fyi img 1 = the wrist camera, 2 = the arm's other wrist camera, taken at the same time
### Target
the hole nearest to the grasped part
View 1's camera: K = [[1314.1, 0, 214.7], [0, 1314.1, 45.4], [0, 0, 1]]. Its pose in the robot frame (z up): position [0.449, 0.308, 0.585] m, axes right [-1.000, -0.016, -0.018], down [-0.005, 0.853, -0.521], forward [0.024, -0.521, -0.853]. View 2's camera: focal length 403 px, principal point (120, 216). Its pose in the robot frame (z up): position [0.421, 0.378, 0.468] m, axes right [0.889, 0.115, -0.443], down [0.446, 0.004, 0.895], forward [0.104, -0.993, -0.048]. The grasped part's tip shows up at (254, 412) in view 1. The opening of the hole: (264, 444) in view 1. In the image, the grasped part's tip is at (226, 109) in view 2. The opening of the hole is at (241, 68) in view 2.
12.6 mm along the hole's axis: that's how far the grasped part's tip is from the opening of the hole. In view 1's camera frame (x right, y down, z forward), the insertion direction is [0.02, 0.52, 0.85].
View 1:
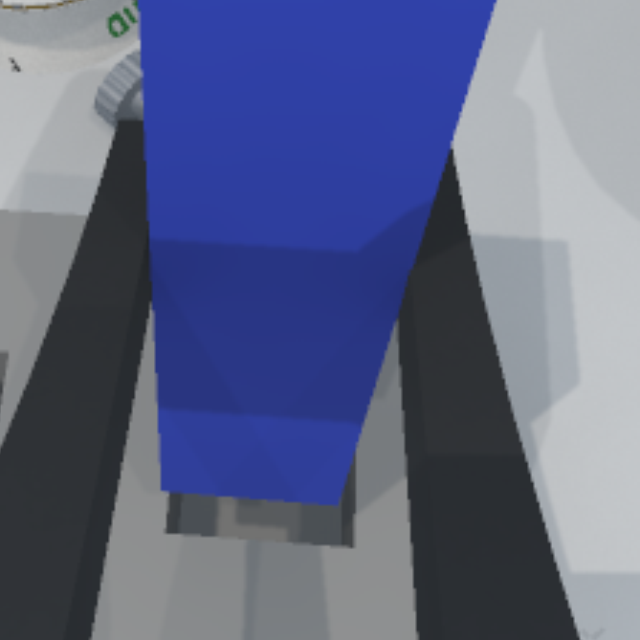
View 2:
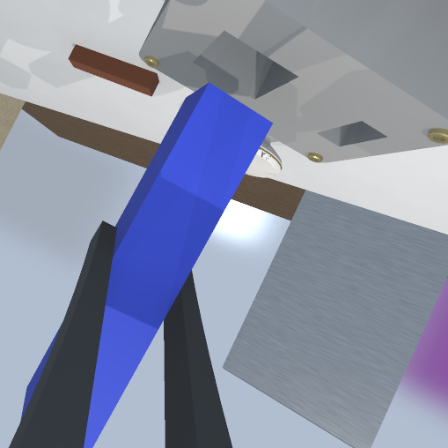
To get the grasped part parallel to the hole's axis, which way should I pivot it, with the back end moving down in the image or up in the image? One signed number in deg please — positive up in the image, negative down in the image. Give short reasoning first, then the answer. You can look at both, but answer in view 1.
Leading end at (254, 412)
50 mm back along its center line: (277, 223)
If it were straight, that would be at (258, 260)
The difference has a component of 37.6 px up in the image
At about 9.94 px/mm, that's 37.6 / 9.94 = 3.8 mm
Its back end leans asin(3.8 / 50) = 4° that way, so its leading end points down in the image
So: -4

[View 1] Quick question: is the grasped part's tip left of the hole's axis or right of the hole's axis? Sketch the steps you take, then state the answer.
Leading end at (254, 412), hole at (264, 444)
Gap along the axis ≈ 12.6 mm
Pushed straight in, it lands at (253, 439)
Its miss has a component of 10.9 px left
Scale that way ≈ 7.5 px/mm
Offset = 10.9 / 7.5 = 1.5 mm
So: Left

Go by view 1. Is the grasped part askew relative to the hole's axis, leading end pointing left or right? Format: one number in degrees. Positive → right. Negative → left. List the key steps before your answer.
Leading end at (254, 412)
50 mm back along its center line: (277, 223)
If it were straight, that would be at (258, 260)
The difference has a component of 19.4 px right
At about 10.68 px/mm, that's 19.4 / 10.68 = 1.8 mm
Its back end leans asin(1.8 / 50) = 2° that way, so its leading end points left
So: -2
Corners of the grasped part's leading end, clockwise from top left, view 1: (177, 326), (341, 339), (337, 506), (161, 491)
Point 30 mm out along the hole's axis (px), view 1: (268, 375)
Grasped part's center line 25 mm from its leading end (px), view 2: (185, 183)
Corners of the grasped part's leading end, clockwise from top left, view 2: (185, 97), (209, 82), (273, 123), (240, 131)
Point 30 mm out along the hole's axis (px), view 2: (197, 158)
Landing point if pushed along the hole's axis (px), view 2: (244, 72)
